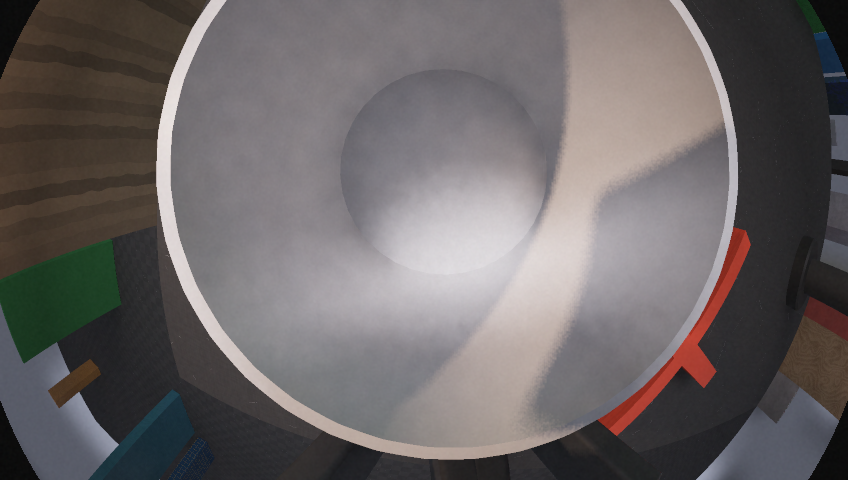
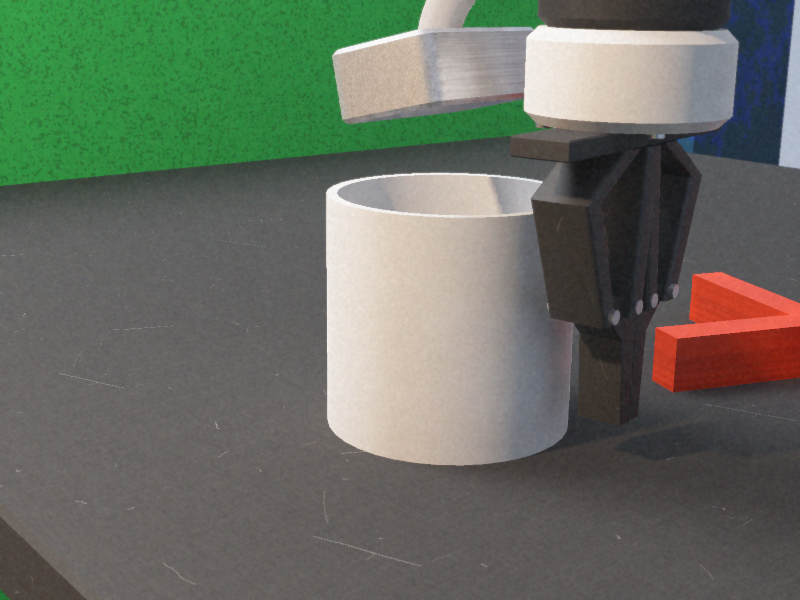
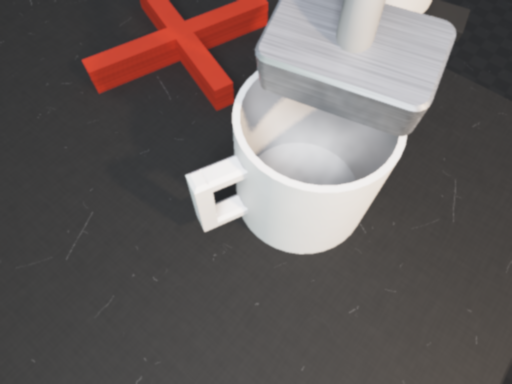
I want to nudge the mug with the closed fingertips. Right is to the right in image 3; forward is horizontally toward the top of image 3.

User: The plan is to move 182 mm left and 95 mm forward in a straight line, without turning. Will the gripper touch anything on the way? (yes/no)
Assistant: yes
